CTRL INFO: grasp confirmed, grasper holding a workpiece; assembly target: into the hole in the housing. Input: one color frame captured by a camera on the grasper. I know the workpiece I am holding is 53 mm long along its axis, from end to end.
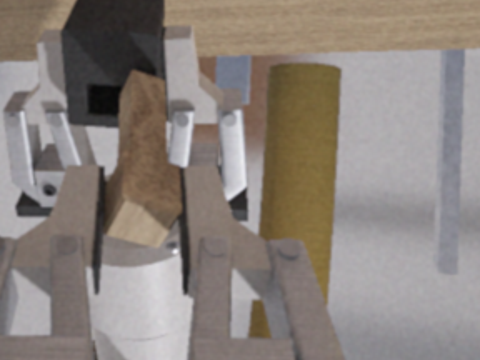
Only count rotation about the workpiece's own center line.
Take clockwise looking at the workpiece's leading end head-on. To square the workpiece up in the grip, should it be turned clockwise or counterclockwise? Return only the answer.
clockwise
